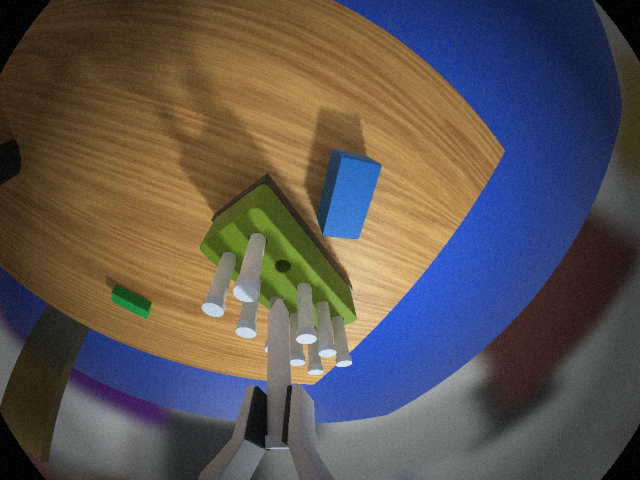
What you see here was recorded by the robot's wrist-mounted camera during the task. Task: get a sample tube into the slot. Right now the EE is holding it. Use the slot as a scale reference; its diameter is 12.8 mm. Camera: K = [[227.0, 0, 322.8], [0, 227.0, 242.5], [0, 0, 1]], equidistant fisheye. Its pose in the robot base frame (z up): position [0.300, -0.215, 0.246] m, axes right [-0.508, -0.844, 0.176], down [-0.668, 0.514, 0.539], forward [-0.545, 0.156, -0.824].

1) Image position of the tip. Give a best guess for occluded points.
(279, 299)
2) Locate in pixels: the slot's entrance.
(282, 266)
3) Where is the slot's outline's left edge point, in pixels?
(274, 266)
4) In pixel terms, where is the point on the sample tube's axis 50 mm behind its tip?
(279, 372)
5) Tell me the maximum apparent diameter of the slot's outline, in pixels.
16 px
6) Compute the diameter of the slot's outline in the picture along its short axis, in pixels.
12 px
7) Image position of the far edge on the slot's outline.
(282, 272)
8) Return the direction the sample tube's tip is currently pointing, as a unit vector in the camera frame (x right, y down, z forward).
[-0.12, -0.58, 0.81]
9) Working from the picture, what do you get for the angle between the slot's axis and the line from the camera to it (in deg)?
42°
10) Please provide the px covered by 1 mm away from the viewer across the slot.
0.9
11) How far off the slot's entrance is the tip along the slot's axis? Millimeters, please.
38 mm
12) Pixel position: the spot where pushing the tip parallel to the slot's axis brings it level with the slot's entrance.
(281, 261)
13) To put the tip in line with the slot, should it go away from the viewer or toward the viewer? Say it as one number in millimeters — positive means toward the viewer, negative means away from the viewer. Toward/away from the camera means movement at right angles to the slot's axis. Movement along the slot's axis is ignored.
-5
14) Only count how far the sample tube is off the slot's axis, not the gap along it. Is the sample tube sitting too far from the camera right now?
No
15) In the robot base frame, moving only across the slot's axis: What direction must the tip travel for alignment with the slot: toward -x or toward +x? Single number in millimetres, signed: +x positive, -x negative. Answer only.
-5
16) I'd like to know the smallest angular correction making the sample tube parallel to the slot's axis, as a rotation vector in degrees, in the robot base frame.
[-2, 1, 0]
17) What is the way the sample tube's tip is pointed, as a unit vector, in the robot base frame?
[0.01, -0.07, -1.00]
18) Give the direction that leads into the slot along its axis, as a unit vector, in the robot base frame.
[0.00, -0.10, -0.99]
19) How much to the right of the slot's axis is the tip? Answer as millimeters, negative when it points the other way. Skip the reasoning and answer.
-1
